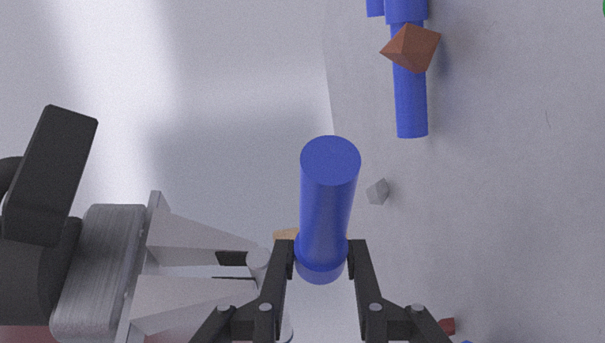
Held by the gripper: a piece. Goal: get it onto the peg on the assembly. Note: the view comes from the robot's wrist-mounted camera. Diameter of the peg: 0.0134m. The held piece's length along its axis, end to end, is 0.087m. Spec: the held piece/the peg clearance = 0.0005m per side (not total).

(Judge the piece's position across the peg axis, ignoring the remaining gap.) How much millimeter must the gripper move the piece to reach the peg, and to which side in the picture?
30 mm to the left
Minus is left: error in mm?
30 mm
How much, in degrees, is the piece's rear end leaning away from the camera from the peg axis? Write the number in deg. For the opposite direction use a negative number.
-1
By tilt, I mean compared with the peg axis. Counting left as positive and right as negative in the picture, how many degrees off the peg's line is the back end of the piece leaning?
-2°
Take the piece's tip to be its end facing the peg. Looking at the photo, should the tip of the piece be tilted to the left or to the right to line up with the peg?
To the right.
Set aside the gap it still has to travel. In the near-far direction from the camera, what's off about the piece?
It's too near the camera.
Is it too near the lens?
Yes
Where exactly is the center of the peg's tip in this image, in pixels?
(258, 257)
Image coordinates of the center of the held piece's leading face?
(319, 260)
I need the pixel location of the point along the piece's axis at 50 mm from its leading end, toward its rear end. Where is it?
(324, 212)
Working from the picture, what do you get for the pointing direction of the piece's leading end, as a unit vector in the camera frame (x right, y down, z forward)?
[-0.04, 0.53, 0.85]
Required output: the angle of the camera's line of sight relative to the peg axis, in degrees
24°
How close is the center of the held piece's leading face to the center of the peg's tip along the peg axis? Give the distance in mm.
4 mm
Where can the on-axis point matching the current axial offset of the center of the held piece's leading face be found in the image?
(257, 253)
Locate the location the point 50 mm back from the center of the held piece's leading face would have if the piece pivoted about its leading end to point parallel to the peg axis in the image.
(319, 212)
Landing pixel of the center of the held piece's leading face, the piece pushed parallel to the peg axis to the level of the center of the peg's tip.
(319, 263)
